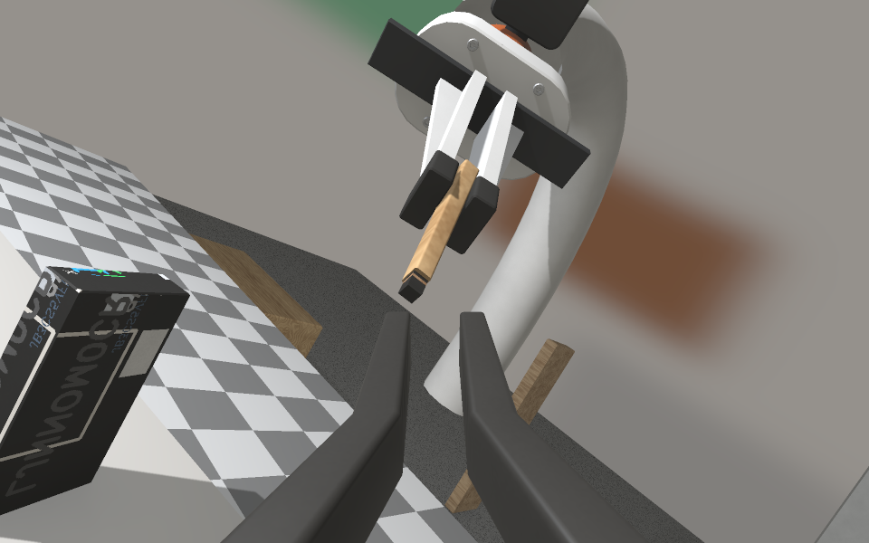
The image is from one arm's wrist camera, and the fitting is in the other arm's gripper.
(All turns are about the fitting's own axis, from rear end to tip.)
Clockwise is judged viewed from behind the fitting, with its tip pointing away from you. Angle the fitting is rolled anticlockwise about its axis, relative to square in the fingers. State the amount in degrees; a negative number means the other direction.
9
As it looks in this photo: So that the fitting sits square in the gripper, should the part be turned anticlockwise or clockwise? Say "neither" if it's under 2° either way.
Anticlockwise
